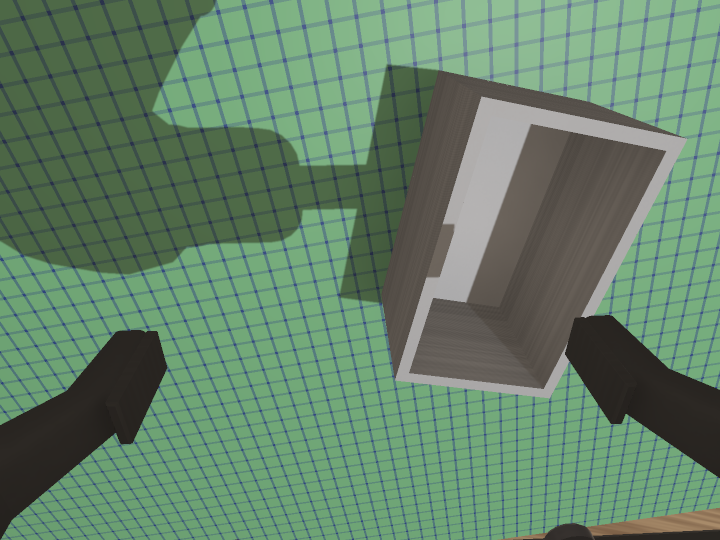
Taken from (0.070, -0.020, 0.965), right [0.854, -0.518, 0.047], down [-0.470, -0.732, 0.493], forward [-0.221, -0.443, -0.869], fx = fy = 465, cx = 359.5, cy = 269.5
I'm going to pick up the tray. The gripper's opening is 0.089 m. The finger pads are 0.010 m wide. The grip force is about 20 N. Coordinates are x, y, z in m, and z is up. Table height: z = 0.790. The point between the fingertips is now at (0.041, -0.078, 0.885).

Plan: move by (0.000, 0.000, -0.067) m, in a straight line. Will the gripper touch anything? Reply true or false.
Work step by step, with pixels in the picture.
Path of the gripper's tip: (369, 342) to (356, 219)
Height above the table: 0.095 m to 0.027 m
Nothing is in the way.
Answer: false
